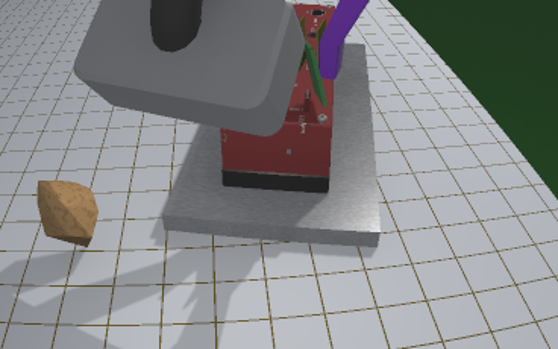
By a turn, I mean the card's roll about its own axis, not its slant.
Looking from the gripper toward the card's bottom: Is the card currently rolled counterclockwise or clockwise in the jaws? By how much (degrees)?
counterclockwise, 30.1°
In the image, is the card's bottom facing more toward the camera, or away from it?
away
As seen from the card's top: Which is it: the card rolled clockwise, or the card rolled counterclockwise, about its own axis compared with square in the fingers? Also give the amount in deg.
counterclockwise, 30.1°
